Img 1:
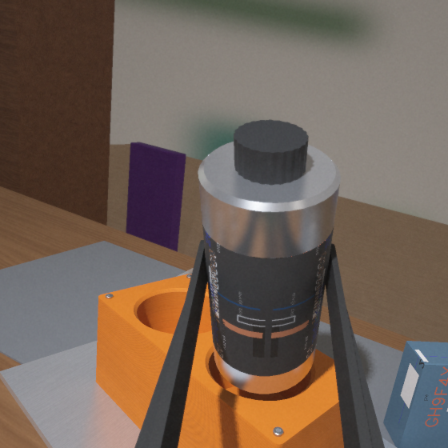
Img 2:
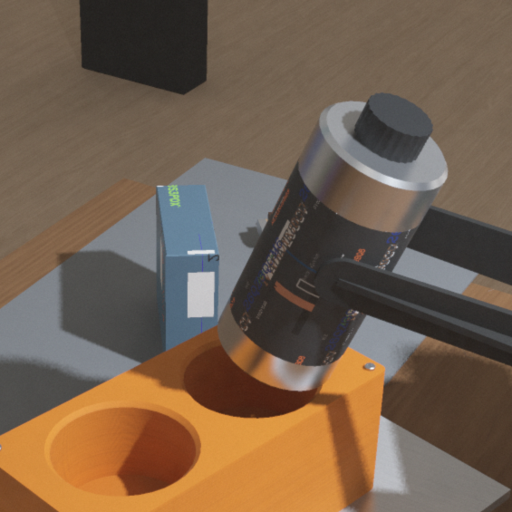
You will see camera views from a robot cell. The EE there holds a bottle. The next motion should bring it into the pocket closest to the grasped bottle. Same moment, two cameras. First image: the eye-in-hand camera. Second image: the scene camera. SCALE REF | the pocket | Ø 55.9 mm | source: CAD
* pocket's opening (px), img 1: (261, 363)
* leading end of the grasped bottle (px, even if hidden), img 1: (264, 350)
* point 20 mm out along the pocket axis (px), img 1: (266, 330)
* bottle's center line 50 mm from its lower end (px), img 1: (266, 280)
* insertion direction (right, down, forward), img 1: [-0.17, 0.94, 0.30]
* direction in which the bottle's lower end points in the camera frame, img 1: [-0.06, 0.78, 0.62]
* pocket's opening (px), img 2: (251, 375)
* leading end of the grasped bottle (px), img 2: (274, 348)
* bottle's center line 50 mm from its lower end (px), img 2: (323, 257)
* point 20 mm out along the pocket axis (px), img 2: (252, 334)
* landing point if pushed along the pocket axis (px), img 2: (272, 375)
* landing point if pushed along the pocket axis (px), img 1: (261, 373)
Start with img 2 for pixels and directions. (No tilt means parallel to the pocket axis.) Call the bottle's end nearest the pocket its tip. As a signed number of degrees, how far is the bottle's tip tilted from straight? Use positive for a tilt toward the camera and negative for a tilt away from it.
-7°
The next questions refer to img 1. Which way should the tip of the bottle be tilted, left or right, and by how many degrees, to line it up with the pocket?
Left, 5 degrees
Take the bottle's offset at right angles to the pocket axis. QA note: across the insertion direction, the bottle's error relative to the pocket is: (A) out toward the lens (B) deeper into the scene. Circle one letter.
A
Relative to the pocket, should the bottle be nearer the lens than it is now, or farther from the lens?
Farther
